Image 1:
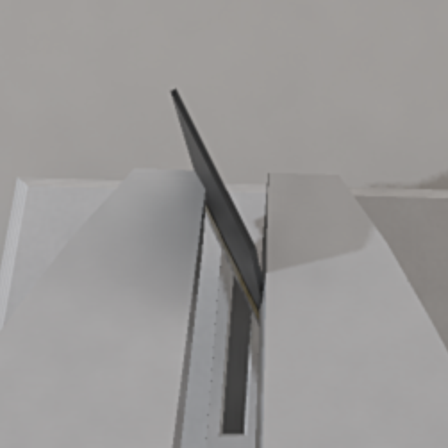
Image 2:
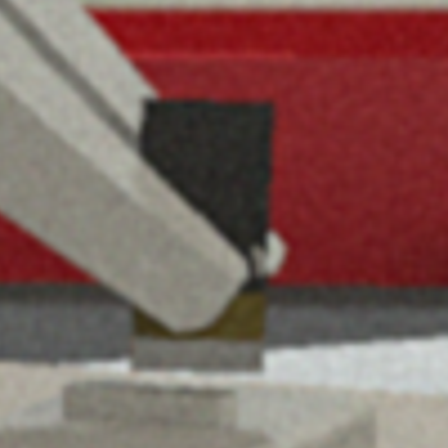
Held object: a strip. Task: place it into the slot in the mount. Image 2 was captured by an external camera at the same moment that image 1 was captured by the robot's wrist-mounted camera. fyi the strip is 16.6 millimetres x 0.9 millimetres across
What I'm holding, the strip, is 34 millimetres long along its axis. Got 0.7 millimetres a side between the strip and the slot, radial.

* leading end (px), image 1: (241, 281)
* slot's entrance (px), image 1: (239, 344)
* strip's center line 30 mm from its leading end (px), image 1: (215, 181)
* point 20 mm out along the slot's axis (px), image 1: (244, 292)
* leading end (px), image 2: (196, 372)
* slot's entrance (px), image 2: (149, 387)
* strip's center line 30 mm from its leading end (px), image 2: (207, 129)
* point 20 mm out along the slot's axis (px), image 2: (149, 228)
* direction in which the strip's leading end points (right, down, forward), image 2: [-0.04, 0.99, 0.09]
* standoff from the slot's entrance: 2.3 mm
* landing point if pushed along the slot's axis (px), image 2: (196, 390)
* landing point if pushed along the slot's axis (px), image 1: (241, 287)
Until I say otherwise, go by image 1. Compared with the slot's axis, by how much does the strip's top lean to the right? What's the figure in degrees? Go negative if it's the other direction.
-6
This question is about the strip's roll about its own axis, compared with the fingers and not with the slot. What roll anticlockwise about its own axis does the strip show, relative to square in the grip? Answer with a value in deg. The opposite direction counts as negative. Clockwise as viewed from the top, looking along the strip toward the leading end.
29
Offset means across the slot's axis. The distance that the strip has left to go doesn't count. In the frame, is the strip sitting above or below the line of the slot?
Above
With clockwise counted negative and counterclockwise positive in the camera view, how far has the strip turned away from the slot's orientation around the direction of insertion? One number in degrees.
+29°
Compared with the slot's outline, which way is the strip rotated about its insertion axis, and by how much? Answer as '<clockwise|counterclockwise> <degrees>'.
counterclockwise 29
